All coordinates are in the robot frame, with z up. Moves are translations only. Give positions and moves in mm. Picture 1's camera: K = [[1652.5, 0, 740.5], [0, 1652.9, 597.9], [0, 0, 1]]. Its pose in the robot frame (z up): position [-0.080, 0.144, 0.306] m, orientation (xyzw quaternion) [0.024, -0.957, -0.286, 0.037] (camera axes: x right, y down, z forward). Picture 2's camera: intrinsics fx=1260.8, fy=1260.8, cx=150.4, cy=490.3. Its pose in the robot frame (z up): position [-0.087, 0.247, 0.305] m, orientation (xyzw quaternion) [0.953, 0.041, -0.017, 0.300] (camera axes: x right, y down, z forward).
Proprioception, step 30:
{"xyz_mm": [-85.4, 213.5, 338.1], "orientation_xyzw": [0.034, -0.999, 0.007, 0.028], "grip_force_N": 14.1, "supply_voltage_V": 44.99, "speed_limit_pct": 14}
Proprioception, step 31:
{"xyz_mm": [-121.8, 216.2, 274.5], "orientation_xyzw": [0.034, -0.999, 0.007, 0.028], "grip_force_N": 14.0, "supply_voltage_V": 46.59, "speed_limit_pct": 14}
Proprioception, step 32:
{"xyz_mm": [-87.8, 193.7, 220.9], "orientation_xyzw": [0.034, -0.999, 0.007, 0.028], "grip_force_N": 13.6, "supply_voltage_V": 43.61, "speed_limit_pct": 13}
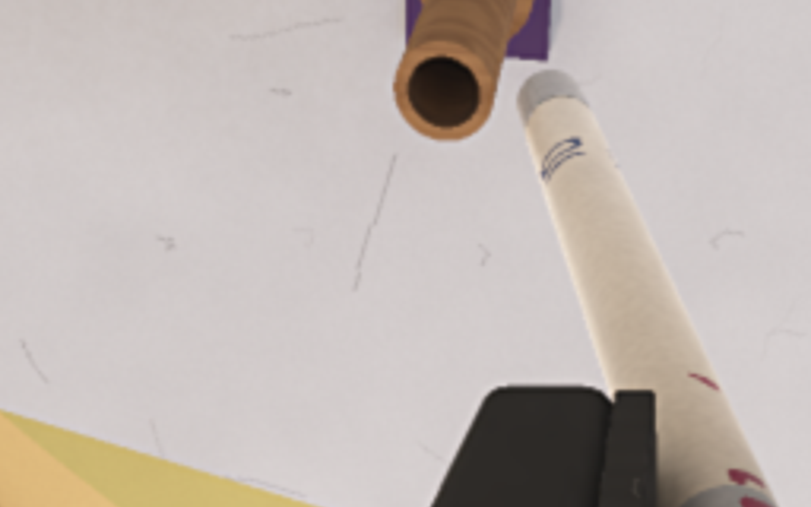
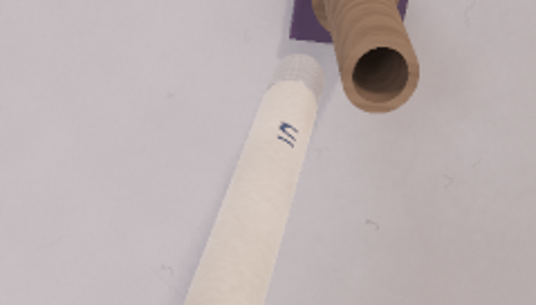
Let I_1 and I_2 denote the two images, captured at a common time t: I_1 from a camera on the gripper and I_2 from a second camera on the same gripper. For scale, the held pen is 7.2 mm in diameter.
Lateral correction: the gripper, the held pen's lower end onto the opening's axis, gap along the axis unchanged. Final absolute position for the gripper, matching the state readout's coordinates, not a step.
[-76.5, 194.1, 220.9]
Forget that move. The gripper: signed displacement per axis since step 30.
[-2.4, -19.8, -117.2]
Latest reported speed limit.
13%
